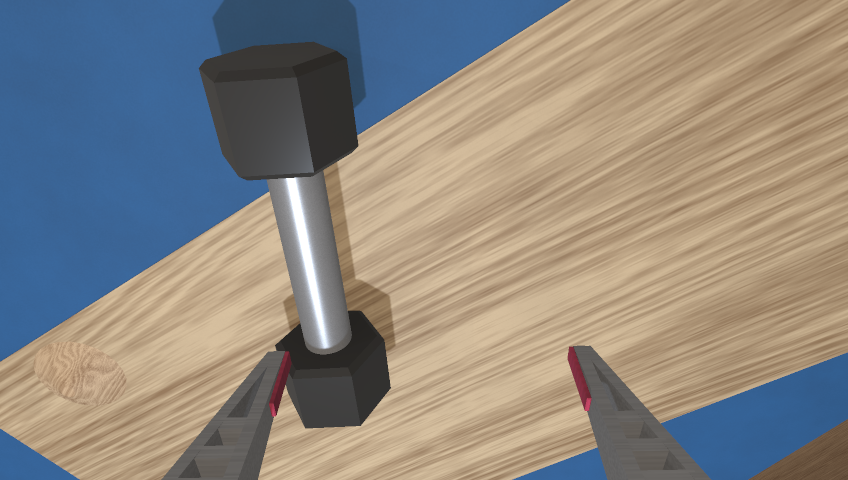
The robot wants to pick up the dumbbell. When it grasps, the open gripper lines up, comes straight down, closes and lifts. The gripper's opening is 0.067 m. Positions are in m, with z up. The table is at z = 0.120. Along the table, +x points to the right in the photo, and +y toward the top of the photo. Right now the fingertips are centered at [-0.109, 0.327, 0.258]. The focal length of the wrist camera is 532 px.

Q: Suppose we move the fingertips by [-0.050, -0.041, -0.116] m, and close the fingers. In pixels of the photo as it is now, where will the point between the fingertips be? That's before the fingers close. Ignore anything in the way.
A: [319, 247]

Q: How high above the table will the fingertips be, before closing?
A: 0.022 m

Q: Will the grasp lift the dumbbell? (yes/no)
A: yes

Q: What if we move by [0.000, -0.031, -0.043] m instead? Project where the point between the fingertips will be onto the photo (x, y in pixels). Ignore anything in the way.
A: [427, 334]

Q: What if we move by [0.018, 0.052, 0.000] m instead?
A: [526, 152]

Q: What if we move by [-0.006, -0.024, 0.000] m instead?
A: [407, 422]

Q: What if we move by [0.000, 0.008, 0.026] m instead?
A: [431, 418]

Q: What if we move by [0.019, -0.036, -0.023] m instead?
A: [488, 388]

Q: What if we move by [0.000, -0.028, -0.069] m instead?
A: [426, 282]

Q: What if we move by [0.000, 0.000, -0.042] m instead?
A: [427, 258]

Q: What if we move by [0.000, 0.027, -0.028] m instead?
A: [428, 201]
